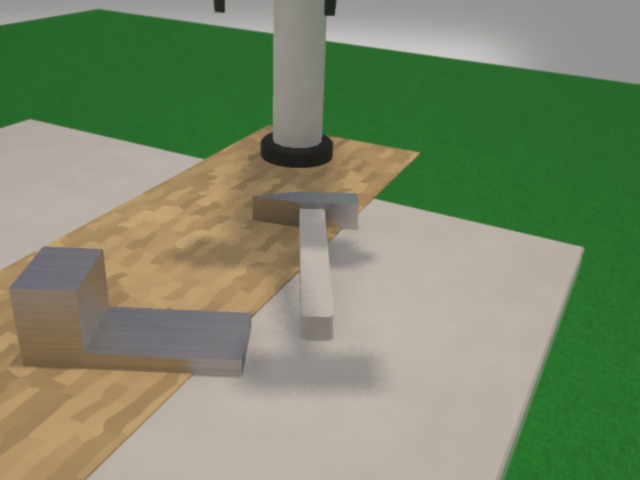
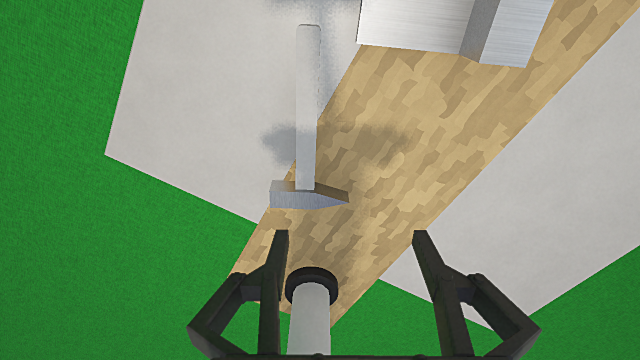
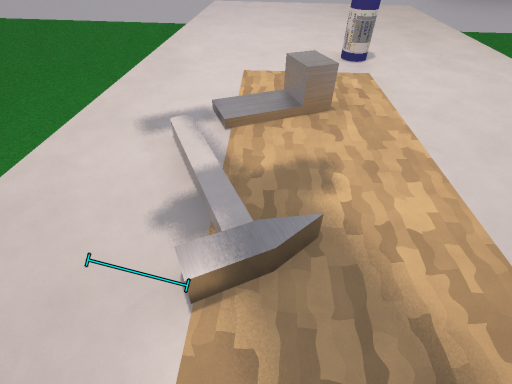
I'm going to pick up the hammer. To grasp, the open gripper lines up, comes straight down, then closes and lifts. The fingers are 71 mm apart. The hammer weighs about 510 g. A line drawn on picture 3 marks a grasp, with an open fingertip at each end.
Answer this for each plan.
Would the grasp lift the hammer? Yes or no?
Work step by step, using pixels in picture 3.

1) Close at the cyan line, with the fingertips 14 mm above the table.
Open fingertips: [87, 259] and [187, 285]
Way in: a finger hits the hammer at [188, 267].
Answer: No
